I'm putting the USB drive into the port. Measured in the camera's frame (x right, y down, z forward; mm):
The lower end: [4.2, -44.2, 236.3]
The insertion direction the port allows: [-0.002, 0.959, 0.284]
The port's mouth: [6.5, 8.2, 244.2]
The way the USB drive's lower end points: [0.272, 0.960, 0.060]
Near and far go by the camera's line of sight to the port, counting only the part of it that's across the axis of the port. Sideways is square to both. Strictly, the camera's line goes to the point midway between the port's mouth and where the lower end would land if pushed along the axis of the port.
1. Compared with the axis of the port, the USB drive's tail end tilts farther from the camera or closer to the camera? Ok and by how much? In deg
13° farther
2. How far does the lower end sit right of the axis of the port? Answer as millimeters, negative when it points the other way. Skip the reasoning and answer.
-2.5
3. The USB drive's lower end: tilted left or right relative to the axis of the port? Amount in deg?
16° right
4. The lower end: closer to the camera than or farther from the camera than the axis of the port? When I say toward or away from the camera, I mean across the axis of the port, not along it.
Farther
